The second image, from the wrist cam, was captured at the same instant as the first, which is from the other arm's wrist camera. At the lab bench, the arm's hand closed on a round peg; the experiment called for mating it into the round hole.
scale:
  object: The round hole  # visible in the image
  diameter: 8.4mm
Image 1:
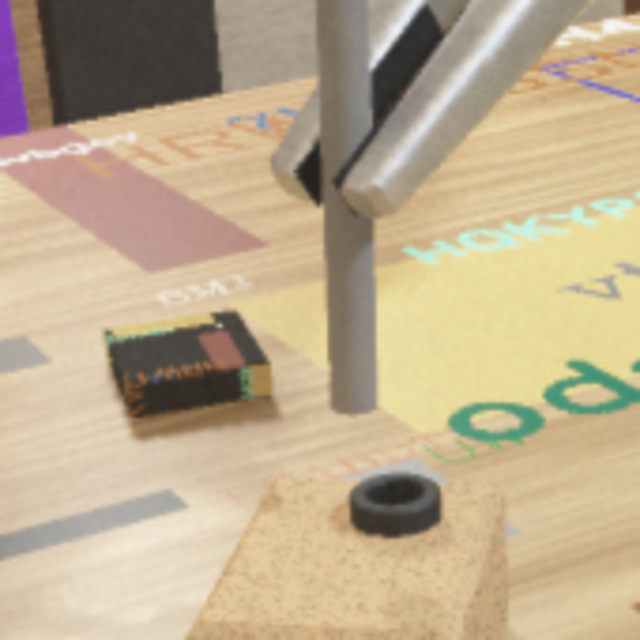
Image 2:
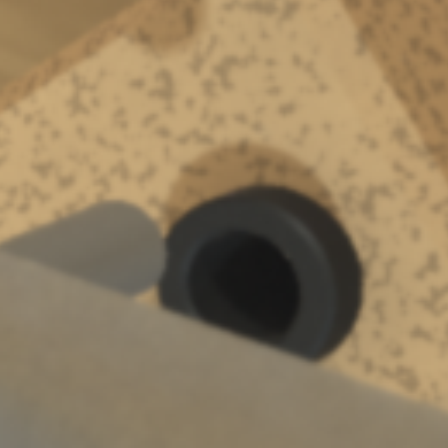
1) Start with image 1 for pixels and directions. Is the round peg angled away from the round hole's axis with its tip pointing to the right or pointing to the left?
left

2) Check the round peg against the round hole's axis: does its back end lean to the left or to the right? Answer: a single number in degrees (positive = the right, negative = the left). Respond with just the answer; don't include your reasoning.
2.0

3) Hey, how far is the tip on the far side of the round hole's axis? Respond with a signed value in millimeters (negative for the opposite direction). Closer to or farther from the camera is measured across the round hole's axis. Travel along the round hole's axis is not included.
3

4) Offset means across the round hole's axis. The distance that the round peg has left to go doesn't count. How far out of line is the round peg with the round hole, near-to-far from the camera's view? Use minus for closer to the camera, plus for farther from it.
+3 mm

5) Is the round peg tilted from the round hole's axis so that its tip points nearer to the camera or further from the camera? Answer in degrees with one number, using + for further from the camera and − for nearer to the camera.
-1.4

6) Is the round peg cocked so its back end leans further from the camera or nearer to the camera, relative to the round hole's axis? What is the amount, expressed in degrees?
further, 1.4 degrees
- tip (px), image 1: (354, 406)
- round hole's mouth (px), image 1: (394, 491)
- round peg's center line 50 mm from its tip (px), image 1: (343, 45)
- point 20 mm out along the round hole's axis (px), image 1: (387, 362)
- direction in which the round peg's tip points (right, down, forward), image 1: [0.04, 0.87, 0.49]
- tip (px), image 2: (118, 248)
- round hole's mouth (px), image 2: (239, 289)
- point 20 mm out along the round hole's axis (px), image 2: (75, 357)
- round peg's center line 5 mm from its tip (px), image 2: (78, 266)
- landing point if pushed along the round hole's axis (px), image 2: (219, 210)
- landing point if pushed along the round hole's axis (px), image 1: (359, 485)

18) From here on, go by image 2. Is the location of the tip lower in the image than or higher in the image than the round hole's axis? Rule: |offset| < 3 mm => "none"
higher

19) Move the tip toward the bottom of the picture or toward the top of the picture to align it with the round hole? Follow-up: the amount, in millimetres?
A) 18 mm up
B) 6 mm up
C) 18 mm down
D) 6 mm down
D
